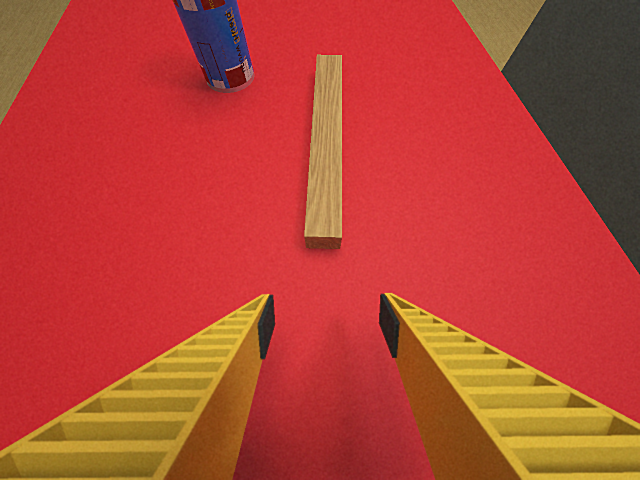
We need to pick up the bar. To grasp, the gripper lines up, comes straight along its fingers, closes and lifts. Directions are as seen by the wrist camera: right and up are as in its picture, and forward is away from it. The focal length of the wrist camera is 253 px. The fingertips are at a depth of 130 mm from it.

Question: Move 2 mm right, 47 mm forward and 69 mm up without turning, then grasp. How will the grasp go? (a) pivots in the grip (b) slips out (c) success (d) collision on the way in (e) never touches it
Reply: e

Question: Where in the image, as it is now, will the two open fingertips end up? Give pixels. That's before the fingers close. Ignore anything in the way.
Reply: (289, 193) and (366, 192)

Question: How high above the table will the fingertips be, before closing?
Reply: 32 mm
